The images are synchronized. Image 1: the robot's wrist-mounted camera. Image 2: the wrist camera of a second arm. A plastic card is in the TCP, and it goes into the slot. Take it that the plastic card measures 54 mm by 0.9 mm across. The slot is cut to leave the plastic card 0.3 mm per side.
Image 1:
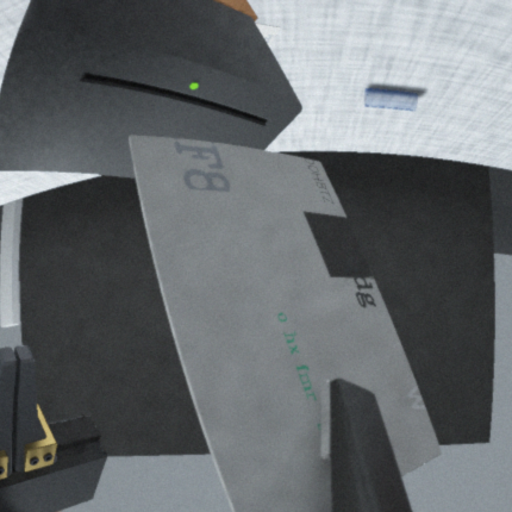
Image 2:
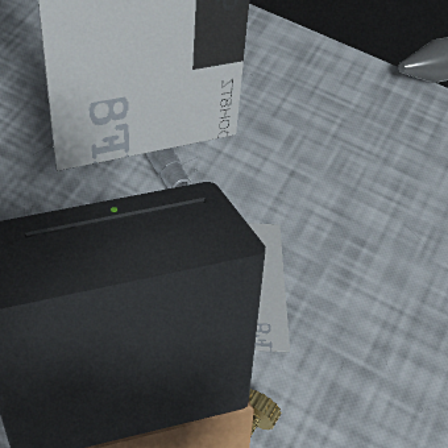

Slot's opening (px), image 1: (185, 97)
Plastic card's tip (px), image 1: (236, 146)
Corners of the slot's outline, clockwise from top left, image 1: (88, 74), (266, 120), (263, 123), (85, 80)
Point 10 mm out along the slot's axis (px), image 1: (191, 119)
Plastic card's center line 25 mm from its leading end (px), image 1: (265, 222)
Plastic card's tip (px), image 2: (149, 152)
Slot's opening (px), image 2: (117, 217)
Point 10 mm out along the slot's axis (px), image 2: (115, 187)
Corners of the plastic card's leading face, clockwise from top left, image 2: (61, 169), (230, 134), (231, 136), (62, 170)
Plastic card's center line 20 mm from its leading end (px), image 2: (149, 79)
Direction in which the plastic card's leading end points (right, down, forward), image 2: [0.04, 0.75, 0.66]
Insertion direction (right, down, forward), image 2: [0.08, 0.75, 0.66]
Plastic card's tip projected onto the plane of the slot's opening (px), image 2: (151, 209)
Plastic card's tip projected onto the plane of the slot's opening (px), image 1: (221, 105)
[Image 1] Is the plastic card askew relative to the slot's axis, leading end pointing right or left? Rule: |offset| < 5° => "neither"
neither
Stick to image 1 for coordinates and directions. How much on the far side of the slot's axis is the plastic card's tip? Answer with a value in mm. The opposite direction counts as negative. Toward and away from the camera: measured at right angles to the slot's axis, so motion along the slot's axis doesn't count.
6.8
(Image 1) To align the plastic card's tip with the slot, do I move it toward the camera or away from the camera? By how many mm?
6.8 mm toward
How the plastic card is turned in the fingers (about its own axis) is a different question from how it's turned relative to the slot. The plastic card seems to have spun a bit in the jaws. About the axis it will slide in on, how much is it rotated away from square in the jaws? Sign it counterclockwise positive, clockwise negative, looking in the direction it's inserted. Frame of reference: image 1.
6.0°
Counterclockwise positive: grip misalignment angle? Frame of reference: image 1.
+6.0°
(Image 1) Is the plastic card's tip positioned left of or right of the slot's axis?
Right
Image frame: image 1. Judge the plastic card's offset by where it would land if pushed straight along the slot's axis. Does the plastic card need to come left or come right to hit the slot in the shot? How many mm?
Left, 8.3 mm
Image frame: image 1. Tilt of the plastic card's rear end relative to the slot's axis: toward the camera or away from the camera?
Away
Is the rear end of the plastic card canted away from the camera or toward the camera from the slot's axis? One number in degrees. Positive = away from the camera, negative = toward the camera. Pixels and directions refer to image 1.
1.9
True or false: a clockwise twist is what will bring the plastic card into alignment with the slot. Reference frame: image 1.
True
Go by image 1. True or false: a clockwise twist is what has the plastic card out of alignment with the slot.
False
